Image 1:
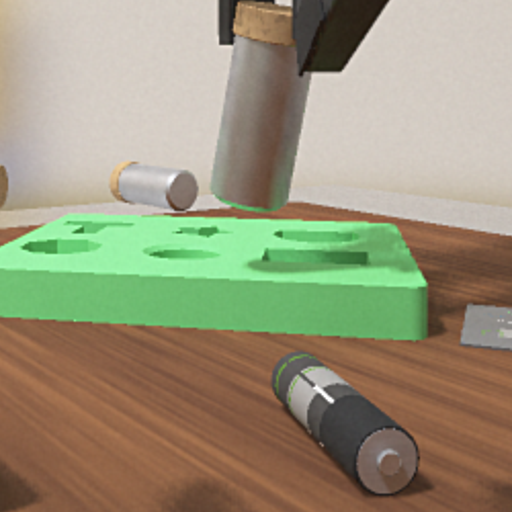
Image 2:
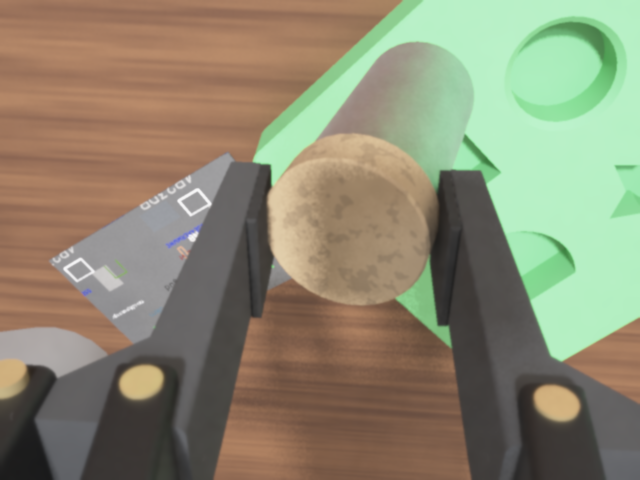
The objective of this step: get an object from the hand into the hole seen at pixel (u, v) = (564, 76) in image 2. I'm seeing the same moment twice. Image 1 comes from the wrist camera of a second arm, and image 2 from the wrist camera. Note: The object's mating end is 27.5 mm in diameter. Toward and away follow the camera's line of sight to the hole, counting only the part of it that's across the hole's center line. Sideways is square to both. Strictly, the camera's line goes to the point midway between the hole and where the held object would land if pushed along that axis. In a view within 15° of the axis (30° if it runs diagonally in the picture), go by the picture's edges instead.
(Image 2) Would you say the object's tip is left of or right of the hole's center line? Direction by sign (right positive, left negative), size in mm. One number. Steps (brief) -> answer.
Leading end at [419, 93], hole at [564, 76]
Gap along the axis ≈ 25.0 mm
Pushed straight in, it lands at [414, 60]
Its miss has a component of 132.8 px left
Scale that way ≈ 3.78 px/mm
Offset = 132.8 / 3.78 = 35.1 mm
So: -35.1
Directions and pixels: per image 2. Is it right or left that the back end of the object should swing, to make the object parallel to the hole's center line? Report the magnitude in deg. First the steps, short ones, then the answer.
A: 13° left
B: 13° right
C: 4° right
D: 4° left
Leading end at [419, 93]
50 mm back along its center line: [368, 188]
If it were straight, that would be at [435, 192]
The difference has a component of 58.4 px left
At about 5.24 px/mm, that's 58.4 / 5.24 = 11.1 mm
Its back end leans asin(11.1 / 50) = 13° that way, so its leading end points right
So: B
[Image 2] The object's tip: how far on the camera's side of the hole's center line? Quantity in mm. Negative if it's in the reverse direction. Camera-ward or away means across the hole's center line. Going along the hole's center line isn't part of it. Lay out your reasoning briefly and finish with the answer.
Image 2: leading end at [419, 93], hole at [564, 76]
Image 1: leading end at [247, 199], hole at [184, 251]
Let g be the gap along the axis, d the offset away from image 2's camera, and s the offset to the right in image 2
s ≈ -35.2 mm
In image 2 it looks -16.5 mm out along the axis: 0.42 g + 0.89 d + 0.18 s = -16.5
In image 1 it looks 17.9 mm out along the axis: 0.98 g + 0.17 d + 0.08 s = 17.9
Solving: g = 25.2 mm, d = -23.3 mm
So: 23.3
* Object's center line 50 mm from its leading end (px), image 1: [272, 60]
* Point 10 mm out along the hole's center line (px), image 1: [184, 225]
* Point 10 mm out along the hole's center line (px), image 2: [573, 89]
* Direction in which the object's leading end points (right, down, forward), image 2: [0.31, -0.53, 0.79]
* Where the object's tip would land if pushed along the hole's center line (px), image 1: [247, 271]
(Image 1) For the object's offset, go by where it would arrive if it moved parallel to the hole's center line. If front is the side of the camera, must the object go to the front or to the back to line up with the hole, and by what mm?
To the back, 35.2 mm.
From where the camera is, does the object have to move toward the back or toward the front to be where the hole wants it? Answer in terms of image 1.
back
